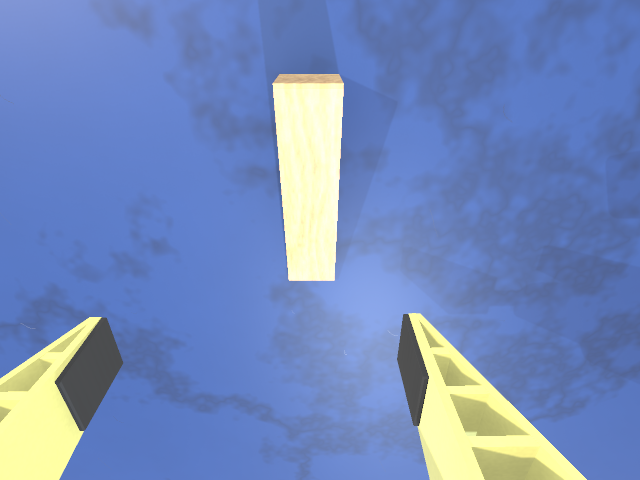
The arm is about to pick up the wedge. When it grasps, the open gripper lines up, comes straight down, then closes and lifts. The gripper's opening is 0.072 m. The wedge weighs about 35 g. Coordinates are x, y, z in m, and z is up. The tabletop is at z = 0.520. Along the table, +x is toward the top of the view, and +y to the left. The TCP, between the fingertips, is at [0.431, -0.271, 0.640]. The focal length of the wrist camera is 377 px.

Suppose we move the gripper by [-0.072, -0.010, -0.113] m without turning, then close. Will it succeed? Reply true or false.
false

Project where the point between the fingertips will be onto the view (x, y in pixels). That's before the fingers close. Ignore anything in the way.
[308, 292]

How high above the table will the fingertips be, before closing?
0.007 m
